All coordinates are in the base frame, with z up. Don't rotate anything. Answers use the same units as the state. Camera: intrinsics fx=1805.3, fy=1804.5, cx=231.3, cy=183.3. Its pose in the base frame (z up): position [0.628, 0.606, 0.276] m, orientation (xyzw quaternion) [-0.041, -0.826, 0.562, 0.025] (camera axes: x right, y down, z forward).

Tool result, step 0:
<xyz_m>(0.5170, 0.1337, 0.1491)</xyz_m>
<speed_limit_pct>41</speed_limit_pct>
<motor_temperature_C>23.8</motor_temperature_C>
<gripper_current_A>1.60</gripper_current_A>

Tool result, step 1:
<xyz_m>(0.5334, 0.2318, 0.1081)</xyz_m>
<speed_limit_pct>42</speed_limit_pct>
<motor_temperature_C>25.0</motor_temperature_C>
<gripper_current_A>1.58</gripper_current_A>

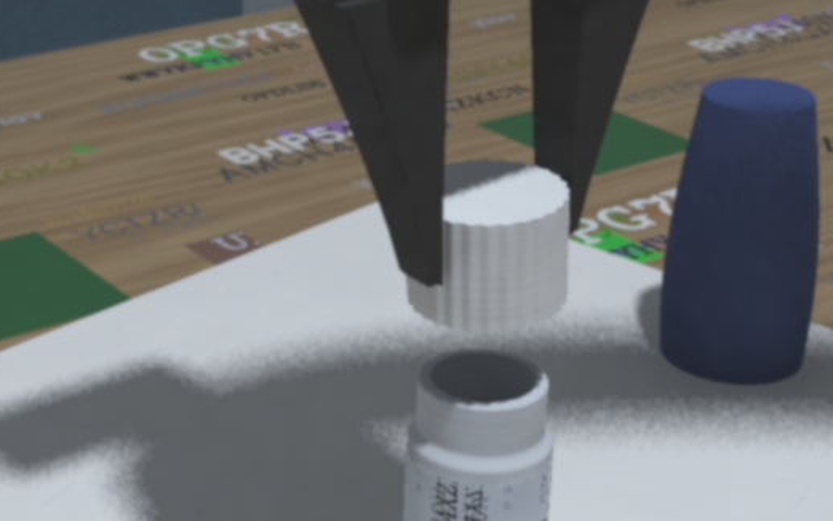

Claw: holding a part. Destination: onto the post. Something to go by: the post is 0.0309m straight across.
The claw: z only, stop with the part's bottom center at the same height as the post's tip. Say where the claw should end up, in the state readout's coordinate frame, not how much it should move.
(0.5334, 0.2318, 0.0857)

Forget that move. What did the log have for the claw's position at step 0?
(0.5170, 0.1337, 0.1491)

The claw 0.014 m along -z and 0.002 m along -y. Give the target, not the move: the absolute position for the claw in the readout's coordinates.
(0.5334, 0.2298, 0.0941)
